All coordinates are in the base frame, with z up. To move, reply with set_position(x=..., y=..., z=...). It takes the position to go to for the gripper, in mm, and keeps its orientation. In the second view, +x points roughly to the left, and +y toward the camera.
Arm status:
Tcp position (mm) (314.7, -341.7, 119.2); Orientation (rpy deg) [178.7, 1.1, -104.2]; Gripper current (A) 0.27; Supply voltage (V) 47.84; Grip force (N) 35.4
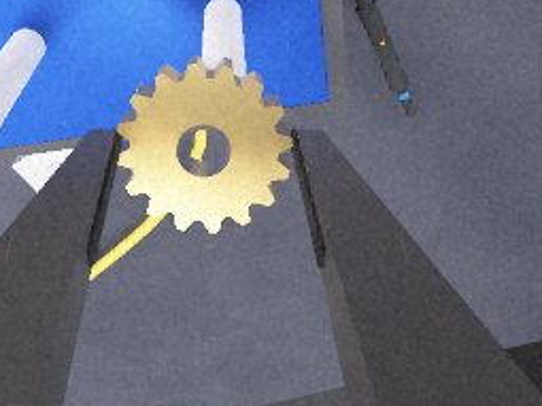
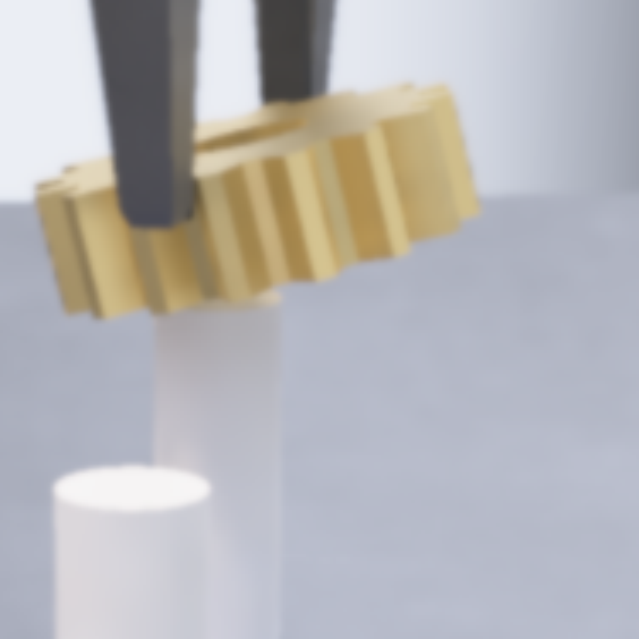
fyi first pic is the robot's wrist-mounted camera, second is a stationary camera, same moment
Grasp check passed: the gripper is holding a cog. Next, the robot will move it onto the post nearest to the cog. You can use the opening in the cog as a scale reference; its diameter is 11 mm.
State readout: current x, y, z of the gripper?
(314.7, -341.7, 119.2)
